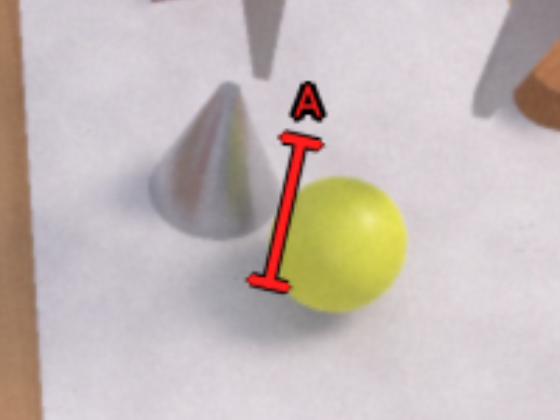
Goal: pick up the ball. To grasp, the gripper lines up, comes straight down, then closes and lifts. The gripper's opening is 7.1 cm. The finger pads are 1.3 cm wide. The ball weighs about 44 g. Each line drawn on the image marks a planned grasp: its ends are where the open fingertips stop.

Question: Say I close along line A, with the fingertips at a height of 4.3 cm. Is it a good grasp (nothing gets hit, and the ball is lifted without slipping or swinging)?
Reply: No
